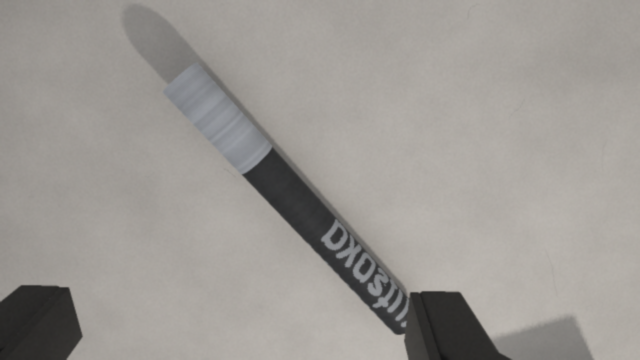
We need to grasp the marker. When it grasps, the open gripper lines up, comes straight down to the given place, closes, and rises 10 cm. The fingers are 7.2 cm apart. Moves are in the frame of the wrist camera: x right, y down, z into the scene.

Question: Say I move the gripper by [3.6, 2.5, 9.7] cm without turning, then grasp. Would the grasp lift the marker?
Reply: Yes

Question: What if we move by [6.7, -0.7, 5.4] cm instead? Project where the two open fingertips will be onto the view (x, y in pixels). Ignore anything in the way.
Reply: [358, 242] and [566, 245]
